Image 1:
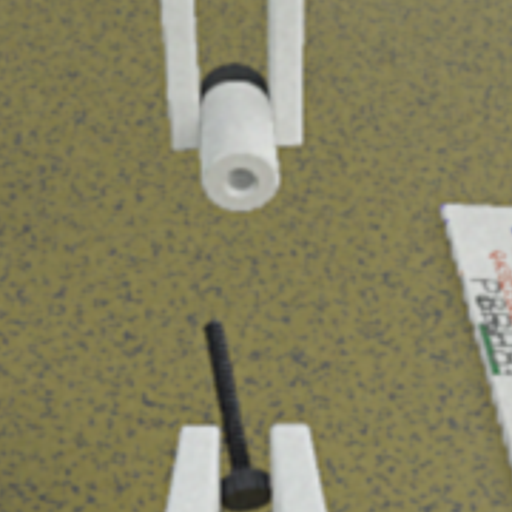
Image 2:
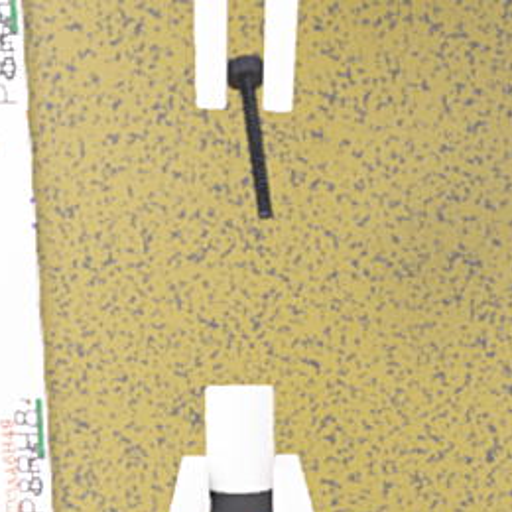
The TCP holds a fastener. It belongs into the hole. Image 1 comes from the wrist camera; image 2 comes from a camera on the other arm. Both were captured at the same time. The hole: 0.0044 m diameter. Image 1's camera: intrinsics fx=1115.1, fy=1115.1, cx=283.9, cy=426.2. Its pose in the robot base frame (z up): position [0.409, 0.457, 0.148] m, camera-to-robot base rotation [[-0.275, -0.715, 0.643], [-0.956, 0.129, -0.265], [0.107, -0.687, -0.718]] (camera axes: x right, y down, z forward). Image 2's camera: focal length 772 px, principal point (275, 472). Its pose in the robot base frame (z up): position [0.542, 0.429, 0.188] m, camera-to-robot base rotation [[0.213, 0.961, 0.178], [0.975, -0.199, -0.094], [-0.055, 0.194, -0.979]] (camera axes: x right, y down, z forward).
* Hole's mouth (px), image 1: (240, 182)
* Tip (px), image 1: (213, 325)
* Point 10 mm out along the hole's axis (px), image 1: (243, 224)
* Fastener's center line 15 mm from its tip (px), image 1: (231, 416)
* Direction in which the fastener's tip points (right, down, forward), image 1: [-0.19, -0.85, 0.49]
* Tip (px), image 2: (266, 216)
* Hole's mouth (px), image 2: (239, 386)
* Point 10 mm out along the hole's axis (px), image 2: (238, 330)
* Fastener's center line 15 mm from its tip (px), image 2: (254, 134)
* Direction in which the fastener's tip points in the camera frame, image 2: [0.14, 0.99, -0.03]
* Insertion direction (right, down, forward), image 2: [0.01, 0.99, 0.13]
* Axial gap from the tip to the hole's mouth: 30.0 mm
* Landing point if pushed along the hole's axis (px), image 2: (268, 386)
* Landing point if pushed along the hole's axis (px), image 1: (206, 189)
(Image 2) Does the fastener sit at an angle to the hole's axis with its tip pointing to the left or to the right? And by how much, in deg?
7° right
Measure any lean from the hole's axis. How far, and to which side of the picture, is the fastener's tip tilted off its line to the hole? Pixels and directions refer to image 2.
7° to the right
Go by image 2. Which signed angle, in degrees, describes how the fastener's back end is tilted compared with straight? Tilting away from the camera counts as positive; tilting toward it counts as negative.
+10°
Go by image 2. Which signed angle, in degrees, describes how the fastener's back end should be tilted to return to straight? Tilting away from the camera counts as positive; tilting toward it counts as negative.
-10°
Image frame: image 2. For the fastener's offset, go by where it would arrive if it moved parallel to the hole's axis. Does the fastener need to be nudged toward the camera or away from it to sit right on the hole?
Toward it
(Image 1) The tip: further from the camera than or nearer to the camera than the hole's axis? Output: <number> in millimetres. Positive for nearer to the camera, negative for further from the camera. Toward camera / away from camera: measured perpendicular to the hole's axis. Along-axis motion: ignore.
-1.0
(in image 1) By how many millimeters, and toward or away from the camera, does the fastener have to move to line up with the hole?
1.0 mm toward the camera.
